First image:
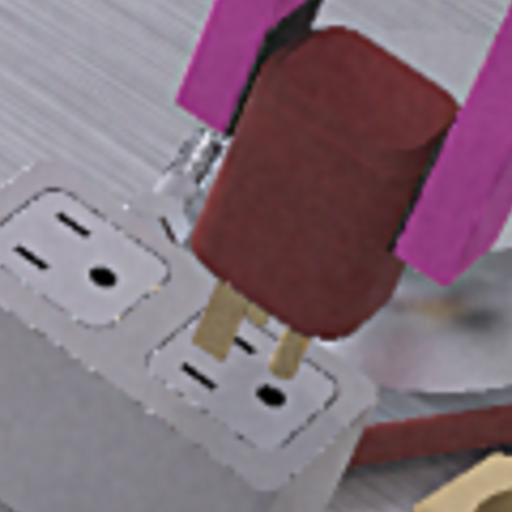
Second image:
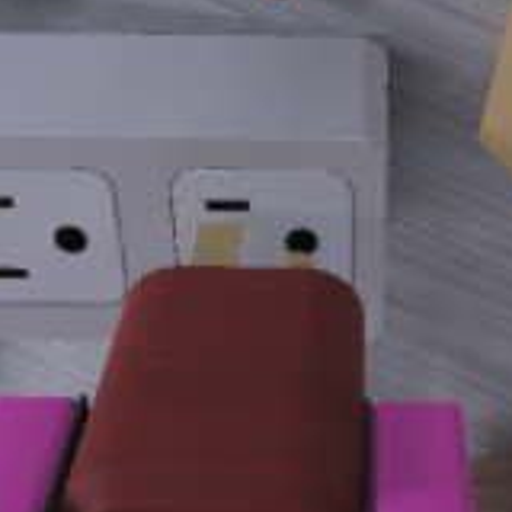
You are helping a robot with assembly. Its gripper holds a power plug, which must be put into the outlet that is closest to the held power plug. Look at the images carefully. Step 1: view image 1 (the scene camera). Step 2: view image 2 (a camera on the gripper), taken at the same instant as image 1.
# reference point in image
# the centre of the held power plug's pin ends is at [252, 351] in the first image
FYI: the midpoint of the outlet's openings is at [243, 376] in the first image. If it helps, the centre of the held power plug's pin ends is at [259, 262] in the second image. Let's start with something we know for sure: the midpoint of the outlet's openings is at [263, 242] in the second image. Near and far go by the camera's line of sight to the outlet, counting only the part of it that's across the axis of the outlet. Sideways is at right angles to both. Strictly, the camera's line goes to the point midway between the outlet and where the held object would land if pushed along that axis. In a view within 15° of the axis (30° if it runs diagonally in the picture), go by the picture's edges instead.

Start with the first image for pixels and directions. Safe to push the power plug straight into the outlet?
Yes. It's lined up and straight, so slide it straight in.
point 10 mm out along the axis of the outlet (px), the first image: [261, 334]
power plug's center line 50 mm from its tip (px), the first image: [351, 132]
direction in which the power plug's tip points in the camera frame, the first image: [-0.21, 0.66, 0.72]
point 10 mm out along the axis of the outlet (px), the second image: [258, 278]
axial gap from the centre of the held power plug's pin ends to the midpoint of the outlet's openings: 5.8 mm
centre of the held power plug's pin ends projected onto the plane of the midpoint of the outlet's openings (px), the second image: [262, 242]
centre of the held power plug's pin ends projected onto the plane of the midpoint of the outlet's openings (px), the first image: [242, 375]

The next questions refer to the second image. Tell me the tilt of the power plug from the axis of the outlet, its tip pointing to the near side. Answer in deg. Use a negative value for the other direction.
0
